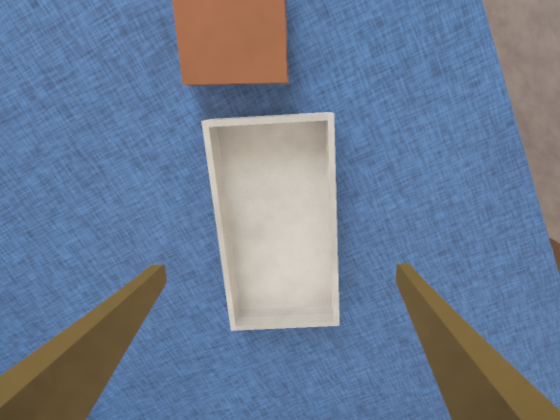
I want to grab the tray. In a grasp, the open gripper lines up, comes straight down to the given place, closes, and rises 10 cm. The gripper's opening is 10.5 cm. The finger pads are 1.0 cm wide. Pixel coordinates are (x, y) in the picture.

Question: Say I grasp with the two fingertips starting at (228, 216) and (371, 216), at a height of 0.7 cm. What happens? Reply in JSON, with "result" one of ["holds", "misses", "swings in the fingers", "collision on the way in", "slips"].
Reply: {"result": "collision on the way in"}
